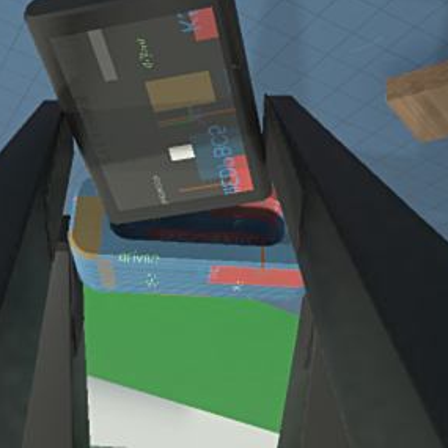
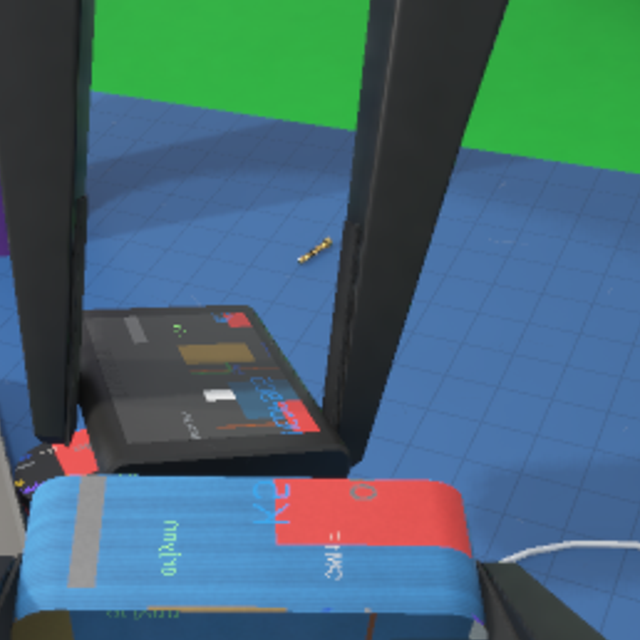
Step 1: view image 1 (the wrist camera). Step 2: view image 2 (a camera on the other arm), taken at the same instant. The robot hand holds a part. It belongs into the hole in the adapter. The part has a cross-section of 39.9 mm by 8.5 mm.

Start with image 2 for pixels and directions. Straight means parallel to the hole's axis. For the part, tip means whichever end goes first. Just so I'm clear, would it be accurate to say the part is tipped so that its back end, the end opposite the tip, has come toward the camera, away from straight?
No
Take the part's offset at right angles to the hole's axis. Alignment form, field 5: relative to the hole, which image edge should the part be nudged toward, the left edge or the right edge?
Right edge
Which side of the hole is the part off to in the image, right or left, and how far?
Left, 2.4 mm
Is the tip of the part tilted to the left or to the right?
The tip is tilted to the right.
